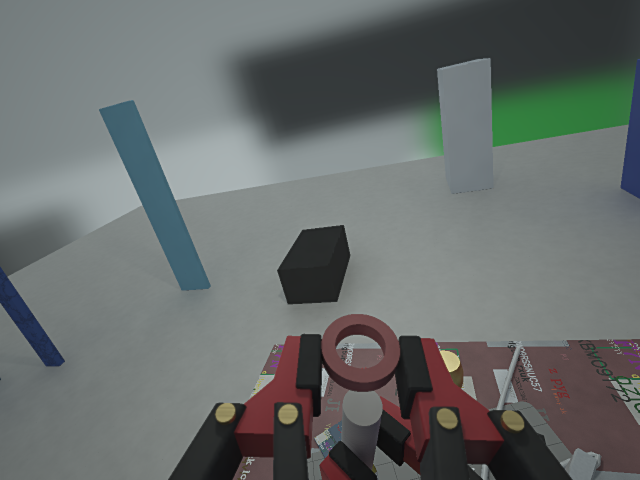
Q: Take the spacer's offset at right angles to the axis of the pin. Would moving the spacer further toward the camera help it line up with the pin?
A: Yes
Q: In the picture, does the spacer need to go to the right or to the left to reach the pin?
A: It needs to go to the right.
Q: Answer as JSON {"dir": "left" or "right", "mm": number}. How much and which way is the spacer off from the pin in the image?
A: {"dir": "left", "mm": 2.4}
